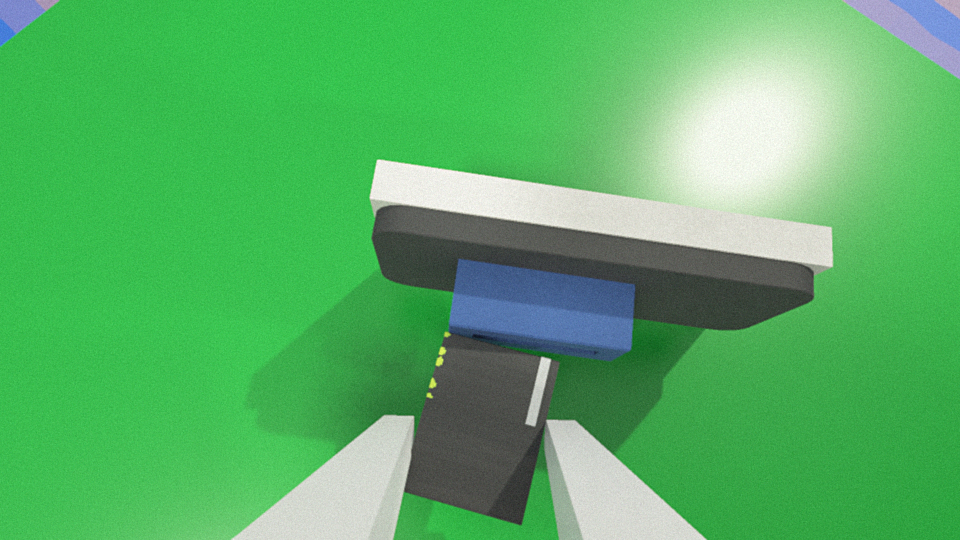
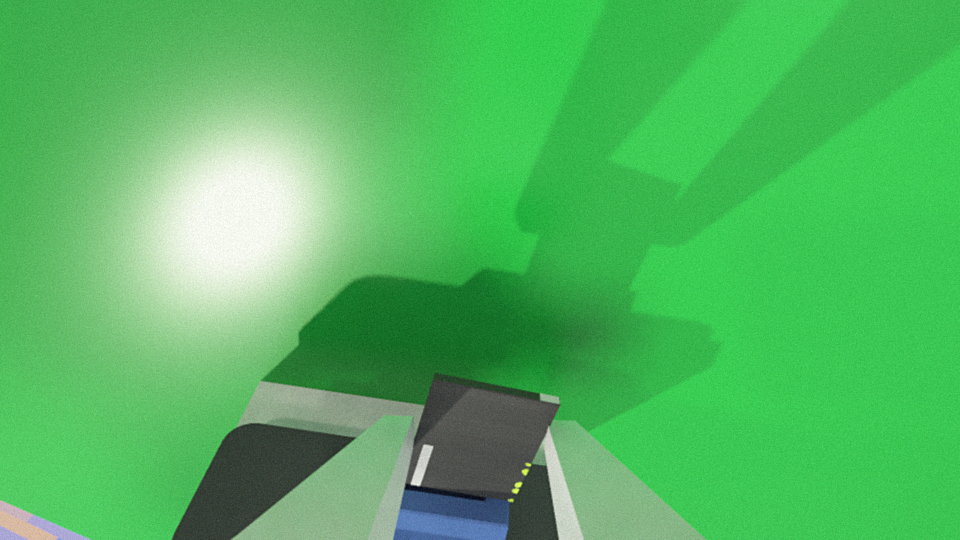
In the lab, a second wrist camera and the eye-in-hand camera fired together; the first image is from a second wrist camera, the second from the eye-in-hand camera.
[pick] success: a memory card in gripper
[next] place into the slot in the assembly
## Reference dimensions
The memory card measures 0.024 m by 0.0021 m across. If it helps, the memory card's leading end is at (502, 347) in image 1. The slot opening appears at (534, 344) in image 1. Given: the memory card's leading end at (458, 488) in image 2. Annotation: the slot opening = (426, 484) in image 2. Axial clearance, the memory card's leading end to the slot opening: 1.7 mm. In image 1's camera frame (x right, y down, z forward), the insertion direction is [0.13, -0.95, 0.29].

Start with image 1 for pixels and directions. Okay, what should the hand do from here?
Swing the memory card's rear end 8° right, pivoting on its leading end. Turn it 4° clockwise, as seen from its rear end. Move the memory card 6.6 mm right and 1.8 mm away from the camera. Then guide it straight in.
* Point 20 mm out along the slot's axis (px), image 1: (524, 443)
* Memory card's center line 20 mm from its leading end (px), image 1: (476, 444)
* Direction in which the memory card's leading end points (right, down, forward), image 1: [0.26, -0.92, 0.30]
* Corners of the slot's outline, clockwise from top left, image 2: (369, 467), (487, 484), (486, 501), (364, 483)
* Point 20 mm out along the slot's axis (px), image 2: (434, 422)
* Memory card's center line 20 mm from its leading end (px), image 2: (481, 429)
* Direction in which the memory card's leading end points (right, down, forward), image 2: [-0.25, 0.77, 0.58]
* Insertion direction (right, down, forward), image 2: [-0.12, 0.81, 0.58]
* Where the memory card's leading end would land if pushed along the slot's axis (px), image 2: (457, 493)
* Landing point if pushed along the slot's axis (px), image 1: (503, 339)
